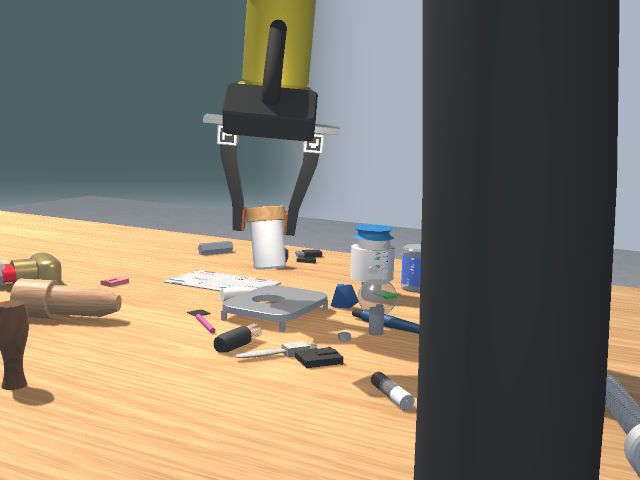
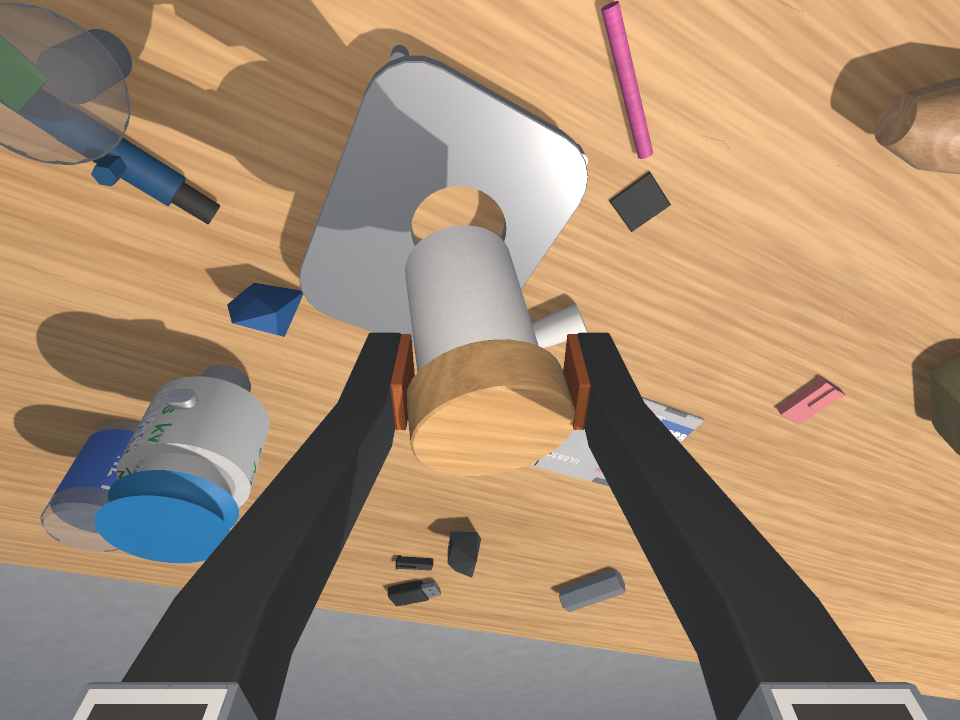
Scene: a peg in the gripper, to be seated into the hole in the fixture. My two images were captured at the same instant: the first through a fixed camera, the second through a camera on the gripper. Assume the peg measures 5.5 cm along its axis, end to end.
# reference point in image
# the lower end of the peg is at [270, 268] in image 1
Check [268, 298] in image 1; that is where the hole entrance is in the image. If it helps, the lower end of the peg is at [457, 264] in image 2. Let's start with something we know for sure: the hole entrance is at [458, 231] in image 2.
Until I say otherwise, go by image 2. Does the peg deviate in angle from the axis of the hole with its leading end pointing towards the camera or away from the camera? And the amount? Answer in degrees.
Towards, 10°

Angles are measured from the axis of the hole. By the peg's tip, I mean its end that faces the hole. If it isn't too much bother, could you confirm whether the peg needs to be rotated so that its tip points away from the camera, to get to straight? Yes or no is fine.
Yes

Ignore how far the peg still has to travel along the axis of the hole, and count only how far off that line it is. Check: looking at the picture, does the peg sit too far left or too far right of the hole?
Too far left

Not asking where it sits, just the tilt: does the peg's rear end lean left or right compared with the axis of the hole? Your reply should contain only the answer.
Right

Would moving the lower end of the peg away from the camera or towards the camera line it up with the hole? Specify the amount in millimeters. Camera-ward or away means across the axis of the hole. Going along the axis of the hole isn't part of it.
Away, 6.6 mm

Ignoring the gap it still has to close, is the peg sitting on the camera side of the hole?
Yes
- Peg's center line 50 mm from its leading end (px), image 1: [265, 212]
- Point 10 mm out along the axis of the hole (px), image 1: [268, 288]
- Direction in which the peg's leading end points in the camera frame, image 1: [0.08, 1.00, 0.01]
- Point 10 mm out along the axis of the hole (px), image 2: [460, 247]
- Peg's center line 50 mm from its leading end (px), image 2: [490, 417]
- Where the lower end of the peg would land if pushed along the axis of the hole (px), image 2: [454, 213]
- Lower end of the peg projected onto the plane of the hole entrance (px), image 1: [269, 300]

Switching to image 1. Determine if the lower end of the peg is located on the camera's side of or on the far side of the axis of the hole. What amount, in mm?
Camera's side, 6.6 mm

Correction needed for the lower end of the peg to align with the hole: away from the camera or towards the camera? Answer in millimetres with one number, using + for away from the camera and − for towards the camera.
6.6

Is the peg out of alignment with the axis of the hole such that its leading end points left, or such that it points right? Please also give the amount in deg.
Right, 6°

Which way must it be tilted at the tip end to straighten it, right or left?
left

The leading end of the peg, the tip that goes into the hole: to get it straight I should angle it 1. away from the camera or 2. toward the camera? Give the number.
1

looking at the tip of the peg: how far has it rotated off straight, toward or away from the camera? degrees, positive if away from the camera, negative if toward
-10°
